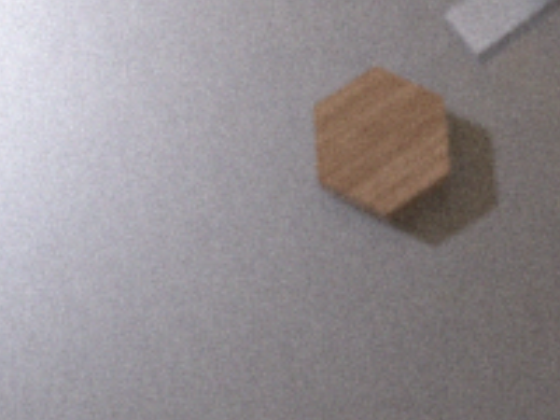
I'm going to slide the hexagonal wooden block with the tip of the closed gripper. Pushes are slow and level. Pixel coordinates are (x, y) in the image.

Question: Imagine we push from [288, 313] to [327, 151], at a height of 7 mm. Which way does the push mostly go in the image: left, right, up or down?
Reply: up

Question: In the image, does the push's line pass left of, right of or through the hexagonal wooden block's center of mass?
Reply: Left of it

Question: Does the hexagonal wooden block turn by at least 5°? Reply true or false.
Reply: true
